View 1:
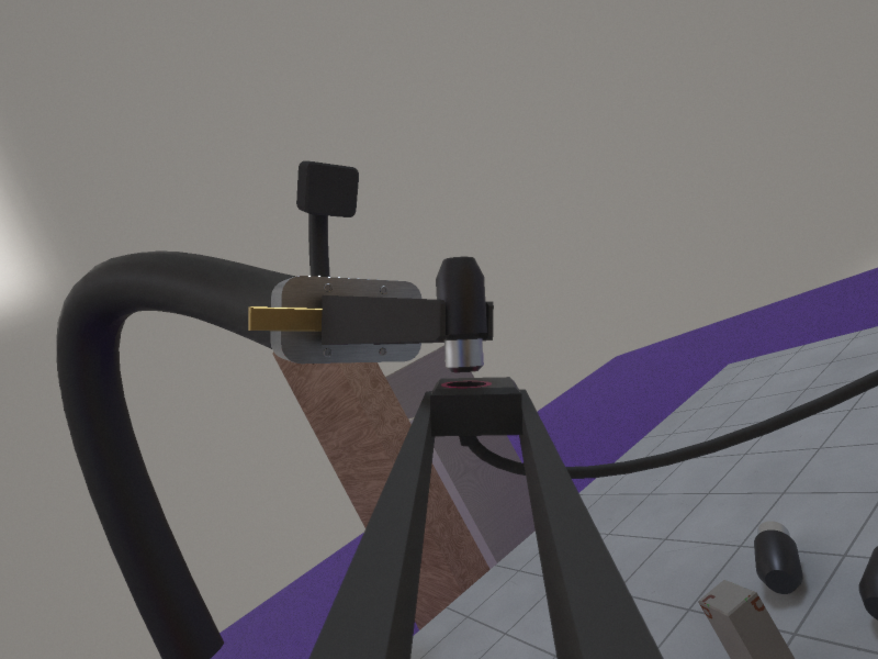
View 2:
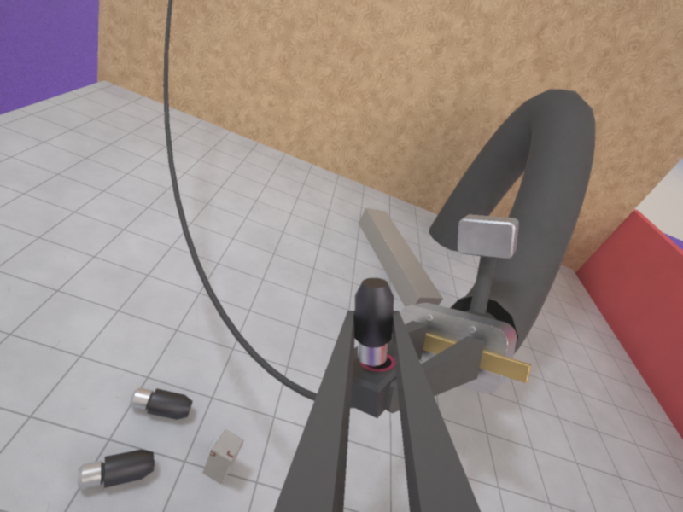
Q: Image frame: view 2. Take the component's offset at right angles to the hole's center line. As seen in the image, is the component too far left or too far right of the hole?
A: Too far left
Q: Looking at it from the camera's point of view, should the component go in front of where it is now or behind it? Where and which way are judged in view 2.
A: behind
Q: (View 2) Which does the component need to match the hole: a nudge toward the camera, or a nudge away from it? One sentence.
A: It needs a nudge away from the camera.
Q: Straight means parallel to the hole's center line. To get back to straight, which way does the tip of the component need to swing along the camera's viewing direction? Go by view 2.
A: Toward the camera
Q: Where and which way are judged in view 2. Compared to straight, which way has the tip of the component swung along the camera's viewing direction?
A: Away from the camera
